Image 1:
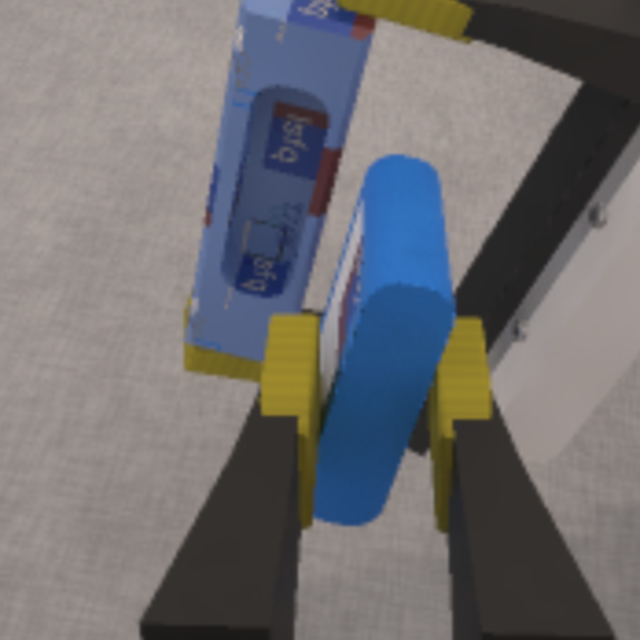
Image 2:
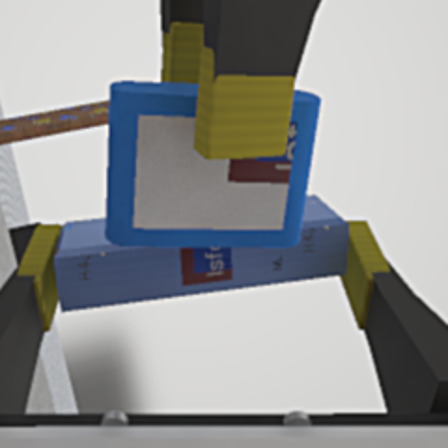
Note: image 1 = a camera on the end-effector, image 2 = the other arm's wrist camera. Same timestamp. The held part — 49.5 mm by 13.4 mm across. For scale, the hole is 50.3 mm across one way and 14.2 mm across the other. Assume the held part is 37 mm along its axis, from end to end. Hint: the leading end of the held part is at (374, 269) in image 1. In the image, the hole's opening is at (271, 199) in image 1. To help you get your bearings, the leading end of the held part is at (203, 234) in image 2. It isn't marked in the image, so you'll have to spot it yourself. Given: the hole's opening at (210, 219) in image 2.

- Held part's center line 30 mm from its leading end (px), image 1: (373, 381)
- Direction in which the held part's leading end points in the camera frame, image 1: [0.04, -0.47, 0.88]
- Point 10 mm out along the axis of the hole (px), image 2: (208, 187)
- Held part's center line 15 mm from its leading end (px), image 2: (208, 179)
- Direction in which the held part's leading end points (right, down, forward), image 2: [-0.07, 0.96, 0.28]
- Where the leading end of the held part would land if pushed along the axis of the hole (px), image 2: (204, 254)
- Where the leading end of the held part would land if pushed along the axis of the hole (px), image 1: (377, 249)
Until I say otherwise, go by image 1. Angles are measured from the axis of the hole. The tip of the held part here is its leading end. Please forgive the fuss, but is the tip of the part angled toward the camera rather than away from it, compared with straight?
No
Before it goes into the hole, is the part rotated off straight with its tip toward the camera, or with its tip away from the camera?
It's rotated with its tip away from the camera.
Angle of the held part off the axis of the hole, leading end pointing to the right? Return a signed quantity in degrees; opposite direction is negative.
-4.4
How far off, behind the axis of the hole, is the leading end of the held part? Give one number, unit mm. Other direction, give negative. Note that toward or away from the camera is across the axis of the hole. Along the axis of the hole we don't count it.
+6
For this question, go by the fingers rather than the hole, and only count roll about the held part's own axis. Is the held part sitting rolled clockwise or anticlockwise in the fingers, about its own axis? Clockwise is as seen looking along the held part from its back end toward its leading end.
Clockwise
